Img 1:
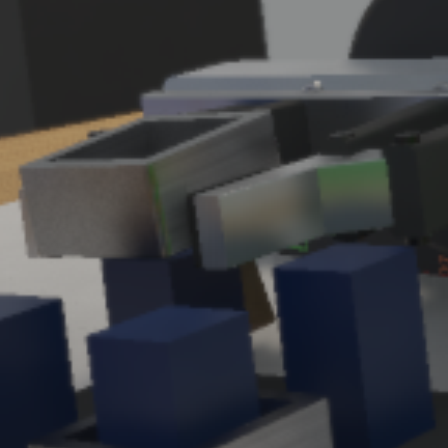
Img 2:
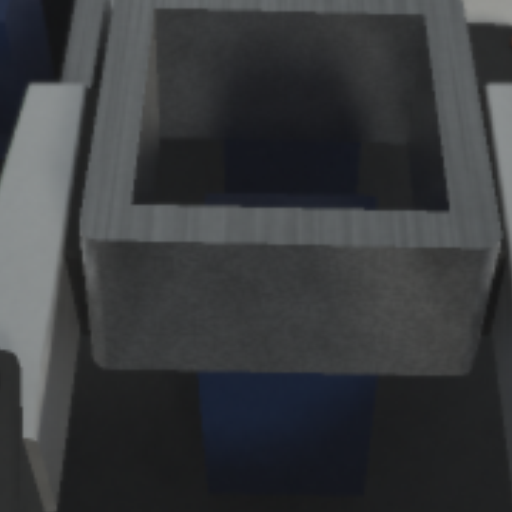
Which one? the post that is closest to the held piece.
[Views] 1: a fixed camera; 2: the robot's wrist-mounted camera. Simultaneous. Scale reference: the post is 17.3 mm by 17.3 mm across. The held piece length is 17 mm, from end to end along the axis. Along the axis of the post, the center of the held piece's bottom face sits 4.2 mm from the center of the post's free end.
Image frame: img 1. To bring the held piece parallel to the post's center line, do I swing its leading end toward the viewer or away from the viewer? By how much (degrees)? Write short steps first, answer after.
If it were straight, the held piece would be seen about 80° from end-on
It's seen about 77° from end-on
Its top leans 80 - 77 = 3° toward the viewer, so its leading end points away from the viewer
So: 3 deg toward
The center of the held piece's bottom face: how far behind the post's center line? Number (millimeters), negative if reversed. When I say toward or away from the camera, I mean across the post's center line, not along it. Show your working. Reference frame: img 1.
Img 1: leading end at (165, 227), post at (168, 248)
Img 2: leading end at (283, 232), post at (289, 264)
Let g be the gap along the axis, d the offset away from img 1's camera, and s the offset to the right in img 1
s ≈ -0.1 mm
In img 1 it looks 3.9 mm out along the axis: 0.98 g + 0.19 d = 3.9
In img 2 it looks -0.6 mm across the axis (right is positive): 0.73 d - 0.69 s = -0.6
Solving: g = 4.2 mm, d = -0.9 mm
So: -0.9
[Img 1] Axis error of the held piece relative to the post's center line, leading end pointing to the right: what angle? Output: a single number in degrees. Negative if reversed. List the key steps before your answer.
Leading end at (165, 227)
10 mm back along its center line: (153, 174)
If it were straight, that would be at (158, 172)
The difference has a component of 5.2 px to the left
At about 5.7 px/mm, that's 5.2 / 5.7 = 0.9 mm
Its top leans asin(0.9 / 10) = 5° that way, so its leading end points to the right
So: 5
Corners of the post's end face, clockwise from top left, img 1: (100, 258), (169, 236), (236, 239), (168, 262)
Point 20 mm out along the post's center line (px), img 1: (155, 140)
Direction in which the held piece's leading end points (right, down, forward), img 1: [0.18, 0.97, 0.16]
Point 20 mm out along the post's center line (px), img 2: (292, 128)
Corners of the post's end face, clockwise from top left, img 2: (205, 192), (376, 195), (381, 342), (195, 339)
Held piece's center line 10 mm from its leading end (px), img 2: (287, 156)
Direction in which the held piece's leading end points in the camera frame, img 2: [-0.04, 0.74, 0.68]
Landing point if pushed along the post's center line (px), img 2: (283, 257)
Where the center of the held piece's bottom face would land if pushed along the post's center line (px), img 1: (168, 249)
